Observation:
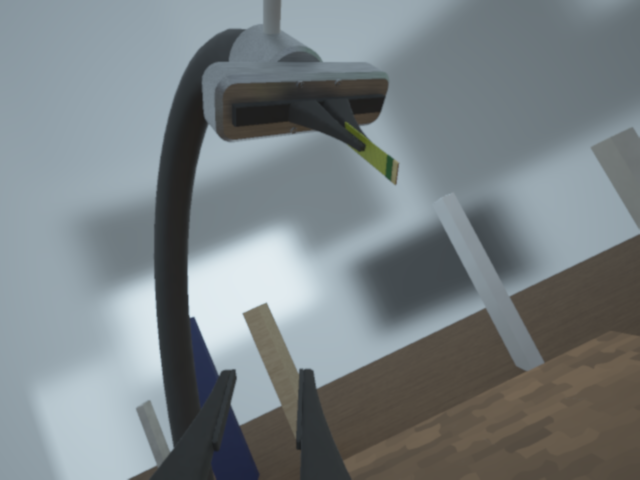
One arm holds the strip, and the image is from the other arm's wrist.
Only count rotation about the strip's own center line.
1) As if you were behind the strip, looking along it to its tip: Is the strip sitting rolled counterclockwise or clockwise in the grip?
clockwise
